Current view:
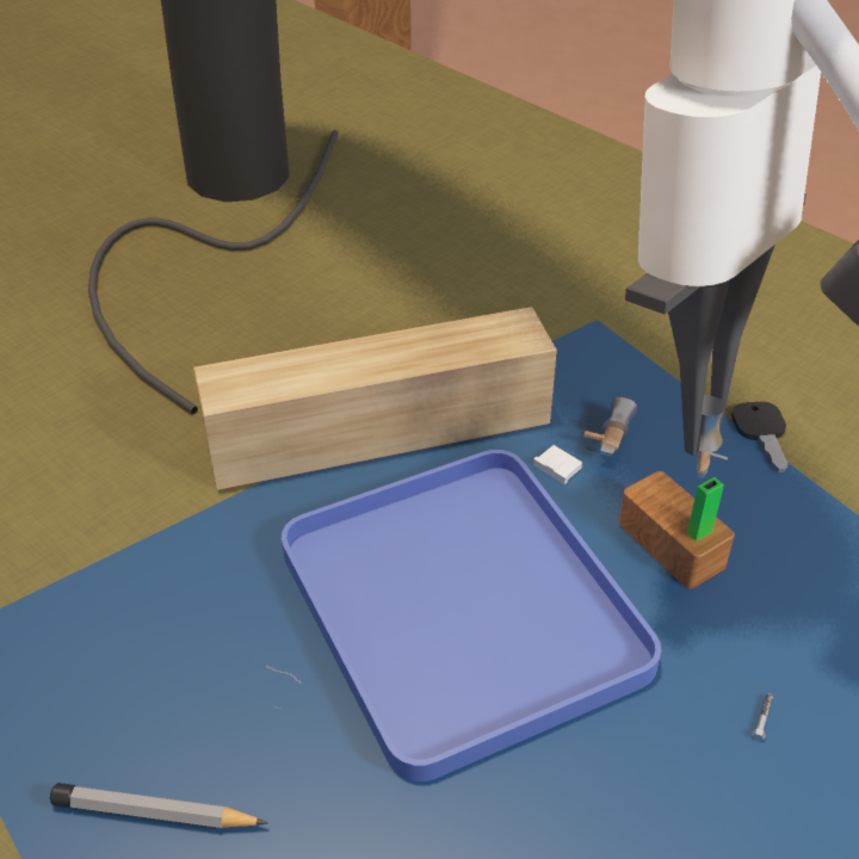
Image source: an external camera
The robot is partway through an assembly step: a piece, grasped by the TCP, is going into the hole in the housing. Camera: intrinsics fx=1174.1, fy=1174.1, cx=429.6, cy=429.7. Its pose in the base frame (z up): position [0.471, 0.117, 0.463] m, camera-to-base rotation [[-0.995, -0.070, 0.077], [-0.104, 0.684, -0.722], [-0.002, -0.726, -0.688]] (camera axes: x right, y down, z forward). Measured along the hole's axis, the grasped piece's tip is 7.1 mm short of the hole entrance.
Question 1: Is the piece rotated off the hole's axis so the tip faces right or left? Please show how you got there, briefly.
Tip at (702, 474)
30 mm back along its center line: (707, 419)
If it were straight, that would be at (713, 424)
The difference has a component of 7.1 px left
At about 2.41 px/mm, that's 7.1 / 2.41 = 2.9 mm
Its back end leans asin(2.9 / 30) = 6° that way, so its tip points right
Final answer: Right
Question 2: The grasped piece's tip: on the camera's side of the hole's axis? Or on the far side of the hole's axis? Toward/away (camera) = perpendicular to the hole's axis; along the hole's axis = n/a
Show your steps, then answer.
Tip at (702, 474), hole at (710, 484)
Gap along the axis ≈ 7.1 mm
Pushed straight in, it lands at (700, 485)
Its miss has a component of 2.9 px towards the camera
Scale that way ≈ 1.57 px/mm
Offset = 2.9 / 1.57 = 1.8 mm
Final answer: Camera's side
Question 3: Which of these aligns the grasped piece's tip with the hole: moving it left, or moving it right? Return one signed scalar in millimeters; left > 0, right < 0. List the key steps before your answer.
Tip at (702, 474), hole at (710, 484)
Gap along the axis ≈ 7.1 mm
Pushed straight in, it lands at (700, 485)
Its miss has a component of 10.2 px left
Scale that way ≈ 2.3 px/mm
Offset = 10.2 / 2.3 = 4.4 mm
Final answer: -4.4
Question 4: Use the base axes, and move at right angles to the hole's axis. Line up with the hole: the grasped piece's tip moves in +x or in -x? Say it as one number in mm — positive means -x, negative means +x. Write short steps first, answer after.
Move right ≈ 4.4 mm, along [-0.98, 0.22, 0.00]
Move away from the camera ≈ 1.9 mm, along [-0.22, -0.98, 0.00]
x: 4.4 × -0.98 + 1.9 × -0.22 = -4.7 mm
Final answer: +4.7
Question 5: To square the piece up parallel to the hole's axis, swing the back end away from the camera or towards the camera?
Towards
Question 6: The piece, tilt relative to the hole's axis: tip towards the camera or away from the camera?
Towards
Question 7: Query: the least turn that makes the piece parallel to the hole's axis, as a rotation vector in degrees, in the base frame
[-6, -4, 0]
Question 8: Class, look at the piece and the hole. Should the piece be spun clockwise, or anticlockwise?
clockwise
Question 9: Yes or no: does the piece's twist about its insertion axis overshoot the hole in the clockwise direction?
No
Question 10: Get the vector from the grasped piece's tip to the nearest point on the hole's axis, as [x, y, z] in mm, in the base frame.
[-4.7, -0.9, 0.0]
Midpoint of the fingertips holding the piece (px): (702, 441)
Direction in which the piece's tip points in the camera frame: [0.07, 0.80, 0.60]
